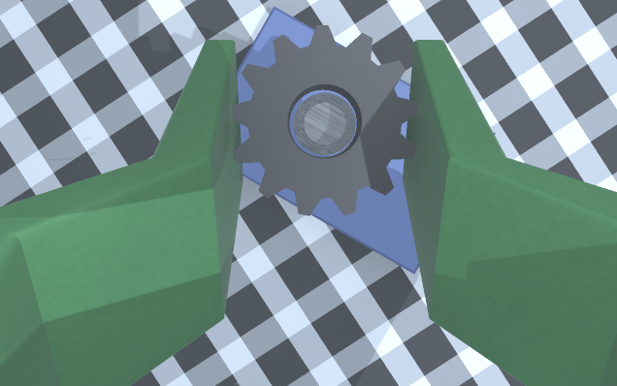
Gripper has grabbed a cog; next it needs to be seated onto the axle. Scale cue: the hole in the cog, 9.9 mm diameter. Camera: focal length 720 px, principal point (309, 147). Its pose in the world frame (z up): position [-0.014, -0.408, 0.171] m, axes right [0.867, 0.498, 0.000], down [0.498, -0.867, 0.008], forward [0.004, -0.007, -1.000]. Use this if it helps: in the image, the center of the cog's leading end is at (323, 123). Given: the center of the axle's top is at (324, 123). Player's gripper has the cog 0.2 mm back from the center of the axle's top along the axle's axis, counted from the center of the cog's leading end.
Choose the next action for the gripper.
It's lined up and straight, so guide it straight on.
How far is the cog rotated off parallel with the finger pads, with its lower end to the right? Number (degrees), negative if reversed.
0.0
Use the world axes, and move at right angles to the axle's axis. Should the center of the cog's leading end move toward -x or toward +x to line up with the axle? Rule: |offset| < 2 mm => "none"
none
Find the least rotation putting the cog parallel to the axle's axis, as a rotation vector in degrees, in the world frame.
[0, 0, 0]
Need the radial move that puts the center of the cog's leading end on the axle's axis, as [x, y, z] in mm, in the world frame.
[0.2, 0.1, 0.0]
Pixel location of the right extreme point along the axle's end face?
(345, 123)
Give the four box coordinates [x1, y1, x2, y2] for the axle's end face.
[304, 102, 345, 144]
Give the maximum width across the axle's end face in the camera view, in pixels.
42 px
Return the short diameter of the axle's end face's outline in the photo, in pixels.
41 px
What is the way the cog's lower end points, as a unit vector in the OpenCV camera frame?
[0.00, -0.01, 1.00]
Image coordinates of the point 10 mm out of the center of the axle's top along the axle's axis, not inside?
(326, 121)
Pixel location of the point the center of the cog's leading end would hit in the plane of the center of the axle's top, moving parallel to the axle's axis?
(323, 123)
